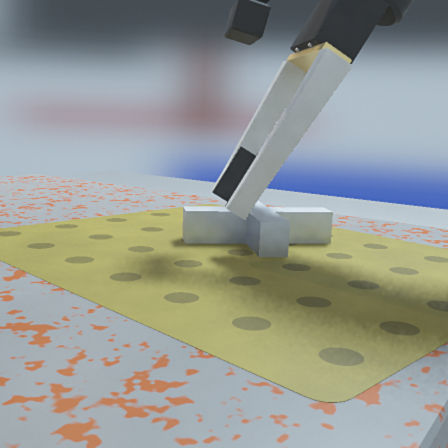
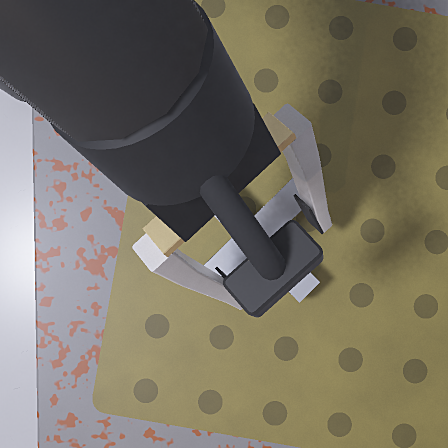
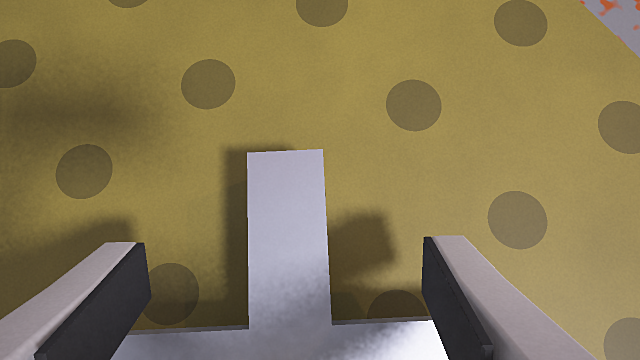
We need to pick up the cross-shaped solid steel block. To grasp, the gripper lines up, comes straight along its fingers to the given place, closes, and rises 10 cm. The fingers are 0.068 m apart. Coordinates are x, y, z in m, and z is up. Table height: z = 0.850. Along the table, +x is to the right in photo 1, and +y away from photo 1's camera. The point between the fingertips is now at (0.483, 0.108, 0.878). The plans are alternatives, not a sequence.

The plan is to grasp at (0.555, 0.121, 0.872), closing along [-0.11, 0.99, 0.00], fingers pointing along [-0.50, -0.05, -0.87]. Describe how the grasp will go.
It swings in the fingers, since they grip too far from its center of mass.

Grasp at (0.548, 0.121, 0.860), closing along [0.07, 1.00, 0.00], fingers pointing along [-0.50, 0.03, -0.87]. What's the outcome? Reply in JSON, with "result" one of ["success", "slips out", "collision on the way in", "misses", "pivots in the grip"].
{"result": "pivots in the grip"}

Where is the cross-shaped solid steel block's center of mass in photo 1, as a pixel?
(257, 224)
